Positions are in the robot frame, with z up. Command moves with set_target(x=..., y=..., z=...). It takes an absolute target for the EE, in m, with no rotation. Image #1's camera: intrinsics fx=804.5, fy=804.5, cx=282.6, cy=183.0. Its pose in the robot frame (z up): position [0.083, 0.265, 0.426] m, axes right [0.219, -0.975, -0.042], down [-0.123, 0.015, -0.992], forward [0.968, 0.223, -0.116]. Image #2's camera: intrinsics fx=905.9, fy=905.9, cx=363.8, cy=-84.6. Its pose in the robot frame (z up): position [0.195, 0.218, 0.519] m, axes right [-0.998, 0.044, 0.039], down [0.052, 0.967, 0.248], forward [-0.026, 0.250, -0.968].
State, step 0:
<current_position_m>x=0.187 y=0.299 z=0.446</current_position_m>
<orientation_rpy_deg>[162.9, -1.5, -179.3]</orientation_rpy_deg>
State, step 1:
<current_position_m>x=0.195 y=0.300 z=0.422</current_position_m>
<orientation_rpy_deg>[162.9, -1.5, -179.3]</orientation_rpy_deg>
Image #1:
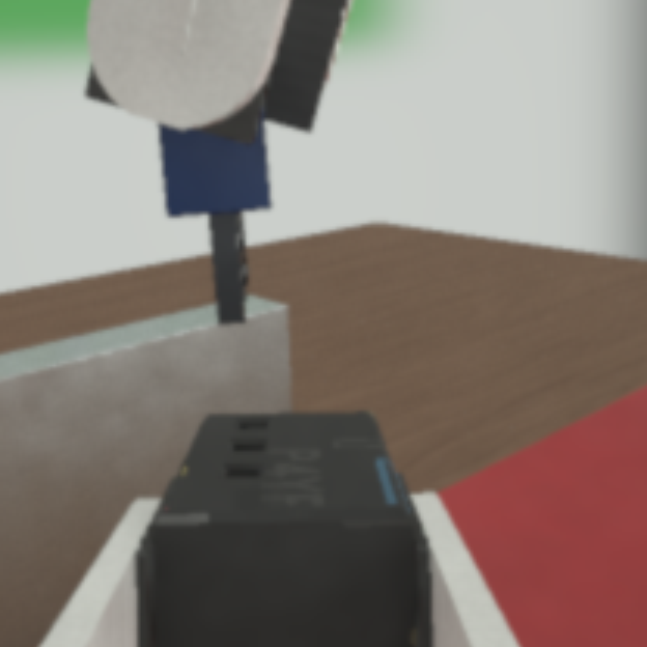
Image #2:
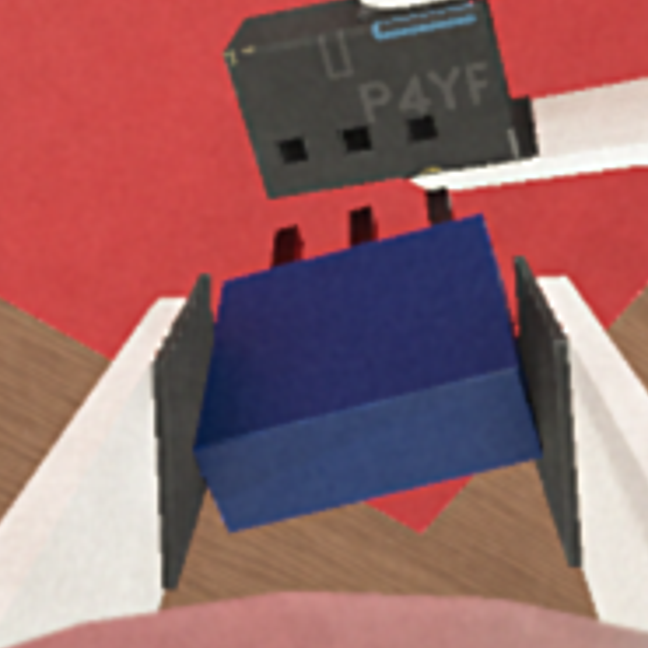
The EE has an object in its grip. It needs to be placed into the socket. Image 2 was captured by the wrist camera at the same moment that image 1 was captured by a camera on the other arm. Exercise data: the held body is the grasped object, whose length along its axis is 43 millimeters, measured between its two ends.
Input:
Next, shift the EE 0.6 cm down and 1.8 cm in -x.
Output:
set_target(x=0.177, y=0.300, z=0.416)

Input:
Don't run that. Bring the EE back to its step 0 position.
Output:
set_target(x=0.187, y=0.299, z=0.446)
